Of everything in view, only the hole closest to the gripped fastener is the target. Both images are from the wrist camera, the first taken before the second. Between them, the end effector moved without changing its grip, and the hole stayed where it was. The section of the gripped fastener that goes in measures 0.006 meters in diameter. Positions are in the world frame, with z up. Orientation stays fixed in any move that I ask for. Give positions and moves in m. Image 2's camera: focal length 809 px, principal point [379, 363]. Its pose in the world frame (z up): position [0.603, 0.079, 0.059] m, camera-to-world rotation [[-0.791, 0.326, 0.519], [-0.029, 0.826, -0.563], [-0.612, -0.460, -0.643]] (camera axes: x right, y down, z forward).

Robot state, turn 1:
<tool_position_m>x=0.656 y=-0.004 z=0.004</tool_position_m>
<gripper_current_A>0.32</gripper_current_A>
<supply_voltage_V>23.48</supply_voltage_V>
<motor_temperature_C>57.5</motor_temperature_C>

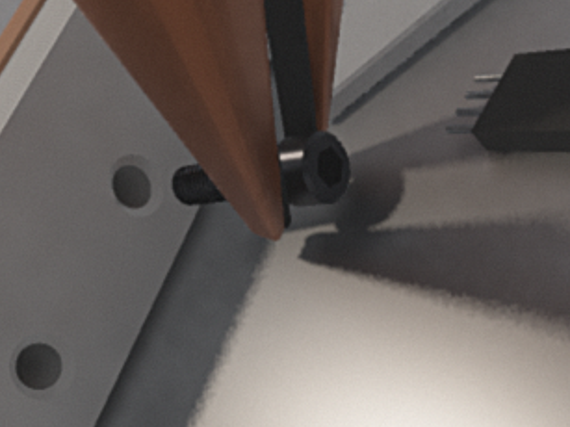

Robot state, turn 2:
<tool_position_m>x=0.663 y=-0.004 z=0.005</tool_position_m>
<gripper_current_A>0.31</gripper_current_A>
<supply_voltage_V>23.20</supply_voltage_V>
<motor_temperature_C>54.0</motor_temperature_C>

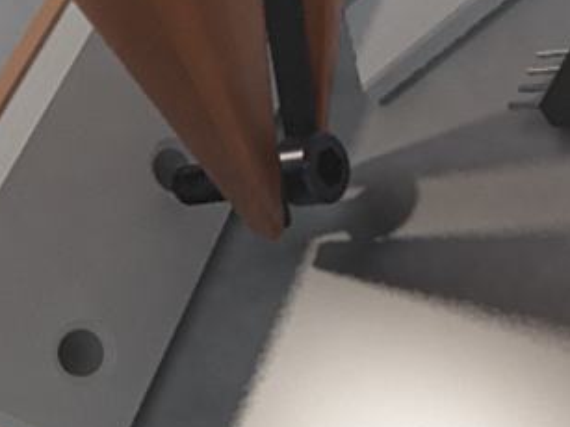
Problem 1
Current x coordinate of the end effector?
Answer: 0.663 m

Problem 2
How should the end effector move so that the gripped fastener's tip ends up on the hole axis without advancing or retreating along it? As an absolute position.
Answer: x=0.662 y=-0.007 z=0.006

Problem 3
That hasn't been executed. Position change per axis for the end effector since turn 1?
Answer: x=0.007 y=0.000 z=0.001

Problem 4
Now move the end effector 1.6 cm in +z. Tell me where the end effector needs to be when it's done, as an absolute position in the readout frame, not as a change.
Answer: x=0.663 y=-0.004 z=0.021
